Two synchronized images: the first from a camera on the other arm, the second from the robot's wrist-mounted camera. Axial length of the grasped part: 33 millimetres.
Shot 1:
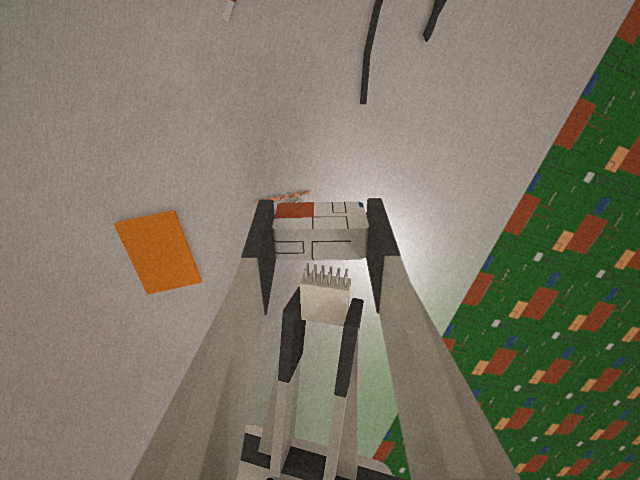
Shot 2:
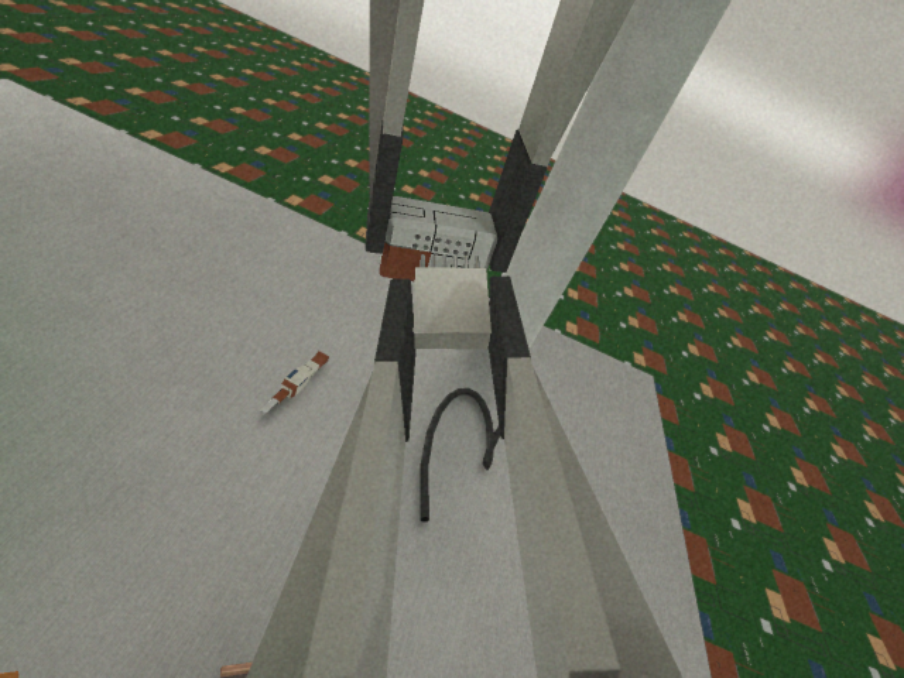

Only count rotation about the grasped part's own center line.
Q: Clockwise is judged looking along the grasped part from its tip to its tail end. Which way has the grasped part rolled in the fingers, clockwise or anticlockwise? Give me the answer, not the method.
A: anticlockwise
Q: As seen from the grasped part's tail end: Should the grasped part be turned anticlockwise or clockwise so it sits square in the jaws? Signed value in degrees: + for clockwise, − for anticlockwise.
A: -3.7
